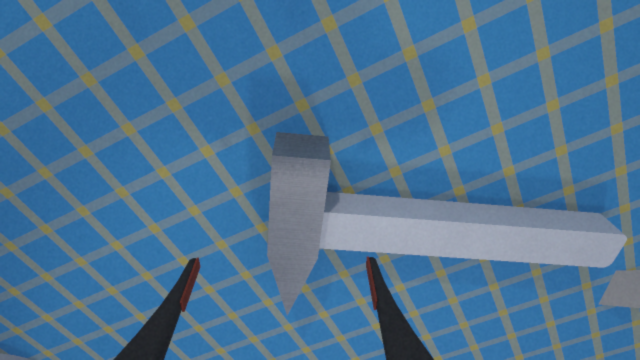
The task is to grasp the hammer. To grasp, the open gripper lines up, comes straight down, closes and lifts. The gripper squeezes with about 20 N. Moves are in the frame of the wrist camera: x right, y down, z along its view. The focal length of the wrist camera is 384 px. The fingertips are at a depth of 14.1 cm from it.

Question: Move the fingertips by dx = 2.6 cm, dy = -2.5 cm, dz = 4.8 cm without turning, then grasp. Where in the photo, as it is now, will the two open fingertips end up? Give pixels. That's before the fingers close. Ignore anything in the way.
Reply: (283, 190) and (407, 190)

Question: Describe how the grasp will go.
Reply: A finger hits the hammer on the way in.

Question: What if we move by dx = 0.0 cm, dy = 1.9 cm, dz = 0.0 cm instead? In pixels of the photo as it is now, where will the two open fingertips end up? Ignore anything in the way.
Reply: (199, 315) and (366, 313)

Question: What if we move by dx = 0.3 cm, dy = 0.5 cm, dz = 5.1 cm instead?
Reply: (238, 251) and (360, 250)

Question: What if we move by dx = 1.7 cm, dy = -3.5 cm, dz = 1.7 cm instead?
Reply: (255, 166) and (402, 166)

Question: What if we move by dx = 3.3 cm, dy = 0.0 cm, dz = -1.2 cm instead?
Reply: (288, 269) and (468, 268)
